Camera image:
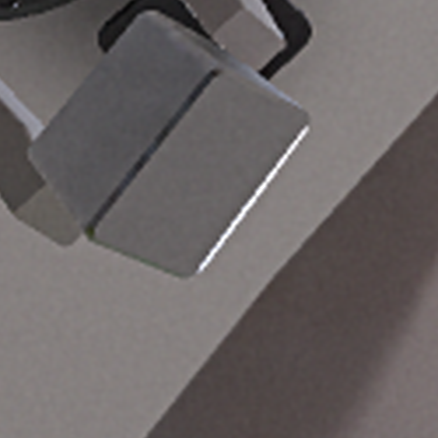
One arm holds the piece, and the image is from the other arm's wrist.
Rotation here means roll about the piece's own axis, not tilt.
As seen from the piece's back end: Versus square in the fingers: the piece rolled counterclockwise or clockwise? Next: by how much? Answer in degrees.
clockwise, 9°
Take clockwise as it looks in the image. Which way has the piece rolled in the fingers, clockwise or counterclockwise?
counterclockwise
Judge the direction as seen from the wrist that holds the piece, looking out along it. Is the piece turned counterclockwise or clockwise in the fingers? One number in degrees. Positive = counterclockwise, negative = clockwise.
-9
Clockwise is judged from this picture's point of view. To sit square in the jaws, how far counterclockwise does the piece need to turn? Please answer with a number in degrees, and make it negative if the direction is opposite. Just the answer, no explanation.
-9
